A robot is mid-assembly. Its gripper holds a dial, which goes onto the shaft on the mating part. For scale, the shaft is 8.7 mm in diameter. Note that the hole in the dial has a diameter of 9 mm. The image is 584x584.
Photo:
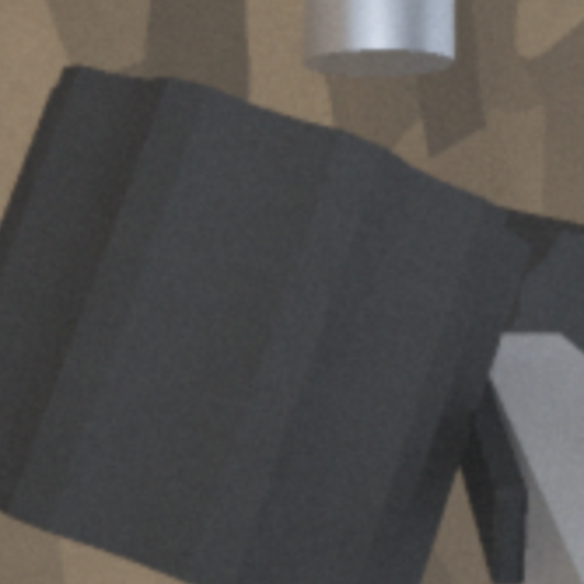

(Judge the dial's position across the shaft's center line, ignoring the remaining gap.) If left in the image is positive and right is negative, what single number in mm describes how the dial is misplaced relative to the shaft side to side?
+5.2 mm
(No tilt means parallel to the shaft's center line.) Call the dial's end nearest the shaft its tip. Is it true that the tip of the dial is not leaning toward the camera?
Yes
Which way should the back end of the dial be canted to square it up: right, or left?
It should be canted right.
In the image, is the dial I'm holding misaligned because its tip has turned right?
Yes
